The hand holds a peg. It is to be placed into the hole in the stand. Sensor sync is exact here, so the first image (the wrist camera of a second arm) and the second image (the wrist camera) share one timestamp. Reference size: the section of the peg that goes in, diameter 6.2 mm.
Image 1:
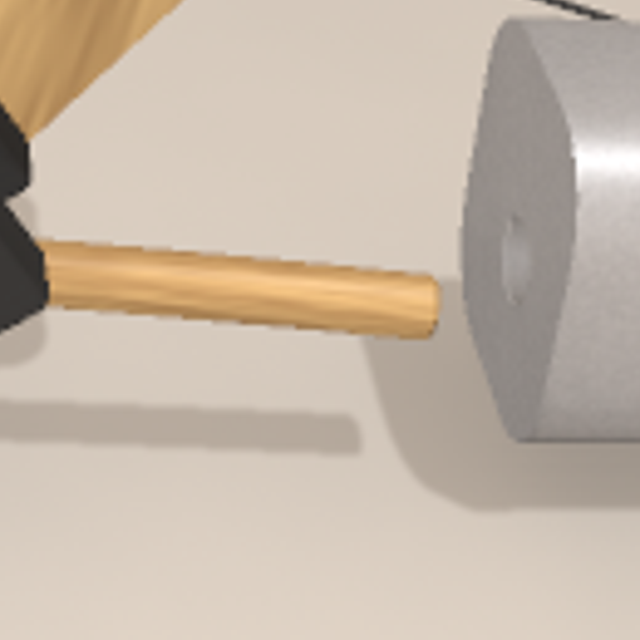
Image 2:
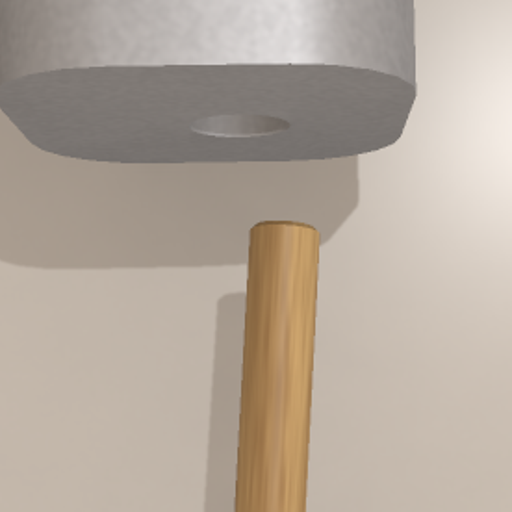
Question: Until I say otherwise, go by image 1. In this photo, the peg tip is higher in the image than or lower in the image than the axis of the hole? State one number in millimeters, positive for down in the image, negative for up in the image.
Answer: 4.4
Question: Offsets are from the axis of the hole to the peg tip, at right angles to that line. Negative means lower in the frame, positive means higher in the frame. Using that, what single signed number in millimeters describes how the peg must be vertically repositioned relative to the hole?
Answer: +4.4 mm
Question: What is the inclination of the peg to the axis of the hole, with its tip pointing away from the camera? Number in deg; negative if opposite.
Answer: -1
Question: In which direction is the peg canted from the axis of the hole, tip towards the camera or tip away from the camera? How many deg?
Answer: Towards, 1°
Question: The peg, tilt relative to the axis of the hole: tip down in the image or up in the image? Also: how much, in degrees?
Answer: Down, 5°
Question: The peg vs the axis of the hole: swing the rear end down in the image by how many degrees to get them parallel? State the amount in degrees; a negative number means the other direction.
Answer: 5
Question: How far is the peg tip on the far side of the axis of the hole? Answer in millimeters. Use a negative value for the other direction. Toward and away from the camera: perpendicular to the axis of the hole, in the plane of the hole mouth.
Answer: -1.3
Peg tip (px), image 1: (433, 308)
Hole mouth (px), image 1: (516, 261)
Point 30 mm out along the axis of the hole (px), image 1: (200, 260)
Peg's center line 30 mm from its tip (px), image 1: (111, 278)
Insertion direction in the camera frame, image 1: [1.00, -0.03, 0.07]
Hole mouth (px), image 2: (239, 126)
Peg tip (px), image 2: (285, 227)
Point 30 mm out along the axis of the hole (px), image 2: (248, 473)
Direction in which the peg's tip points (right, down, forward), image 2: [0.05, -1.00, 0.07]
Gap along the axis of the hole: 8.4 mm
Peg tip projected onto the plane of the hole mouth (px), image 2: (282, 132)
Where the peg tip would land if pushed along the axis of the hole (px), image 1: (520, 308)
